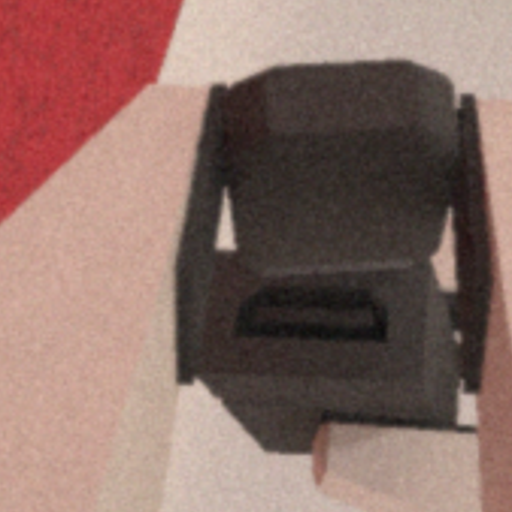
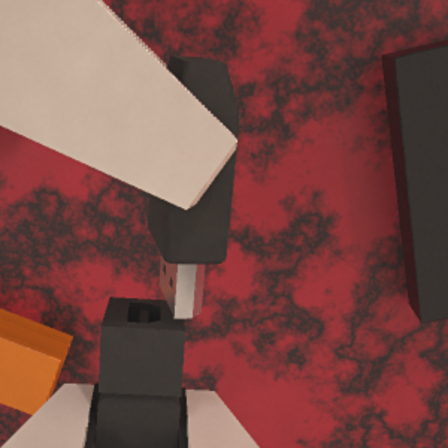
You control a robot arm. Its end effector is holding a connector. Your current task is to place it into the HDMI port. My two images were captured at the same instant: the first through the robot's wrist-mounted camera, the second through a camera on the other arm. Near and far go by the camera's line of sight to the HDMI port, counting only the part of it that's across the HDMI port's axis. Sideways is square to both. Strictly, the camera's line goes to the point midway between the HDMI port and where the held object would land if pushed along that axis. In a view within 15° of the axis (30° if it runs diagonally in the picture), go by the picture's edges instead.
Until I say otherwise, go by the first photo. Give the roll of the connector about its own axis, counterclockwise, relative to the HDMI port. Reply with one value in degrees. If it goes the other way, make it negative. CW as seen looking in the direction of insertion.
9

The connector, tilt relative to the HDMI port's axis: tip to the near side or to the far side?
far side

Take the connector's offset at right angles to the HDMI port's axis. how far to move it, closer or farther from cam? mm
closer, 4 mm

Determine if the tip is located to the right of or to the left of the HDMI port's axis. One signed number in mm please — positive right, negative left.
5

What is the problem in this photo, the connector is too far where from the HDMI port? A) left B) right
B

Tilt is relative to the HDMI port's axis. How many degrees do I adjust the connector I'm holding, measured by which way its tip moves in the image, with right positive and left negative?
8°

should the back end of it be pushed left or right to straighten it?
left
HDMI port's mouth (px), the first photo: (312, 313)
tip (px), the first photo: (335, 249)
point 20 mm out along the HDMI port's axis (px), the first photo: (270, 240)
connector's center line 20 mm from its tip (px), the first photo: (339, 171)
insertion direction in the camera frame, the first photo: [0.11, 0.50, 0.86]
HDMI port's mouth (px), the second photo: (144, 312)
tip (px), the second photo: (180, 301)
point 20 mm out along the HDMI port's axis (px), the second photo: (151, 183)
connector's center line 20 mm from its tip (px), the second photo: (189, 171)
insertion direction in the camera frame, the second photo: [-0.07, 0.97, 0.24]
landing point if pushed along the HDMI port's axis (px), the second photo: (179, 317)
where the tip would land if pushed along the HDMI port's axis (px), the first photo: (339, 258)

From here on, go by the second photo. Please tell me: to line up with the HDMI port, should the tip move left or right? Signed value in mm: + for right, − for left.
-6
